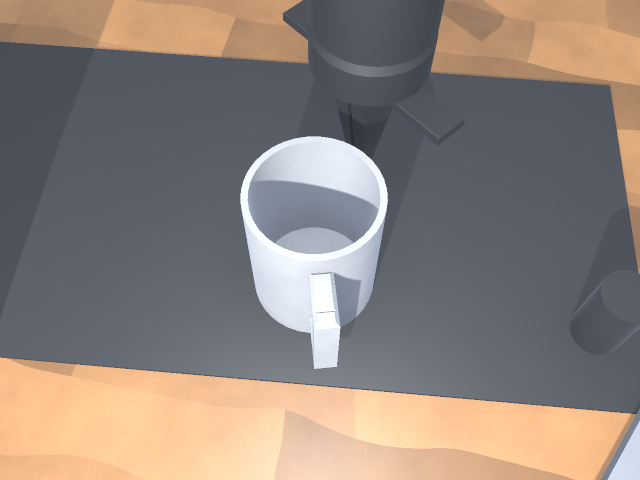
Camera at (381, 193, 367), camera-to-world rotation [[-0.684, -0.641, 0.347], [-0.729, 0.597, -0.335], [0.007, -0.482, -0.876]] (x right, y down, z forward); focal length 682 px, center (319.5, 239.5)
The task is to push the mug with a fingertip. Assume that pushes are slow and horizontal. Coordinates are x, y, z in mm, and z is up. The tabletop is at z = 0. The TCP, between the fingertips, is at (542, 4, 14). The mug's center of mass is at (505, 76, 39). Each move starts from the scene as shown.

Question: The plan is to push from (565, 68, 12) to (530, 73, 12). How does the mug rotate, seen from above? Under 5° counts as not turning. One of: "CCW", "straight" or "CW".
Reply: straight

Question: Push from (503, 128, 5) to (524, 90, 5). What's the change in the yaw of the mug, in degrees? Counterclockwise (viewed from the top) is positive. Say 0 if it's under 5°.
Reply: -31

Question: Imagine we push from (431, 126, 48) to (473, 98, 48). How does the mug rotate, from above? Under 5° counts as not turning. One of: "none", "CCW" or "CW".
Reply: none

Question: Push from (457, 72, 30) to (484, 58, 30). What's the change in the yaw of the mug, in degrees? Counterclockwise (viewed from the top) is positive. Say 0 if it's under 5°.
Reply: 19
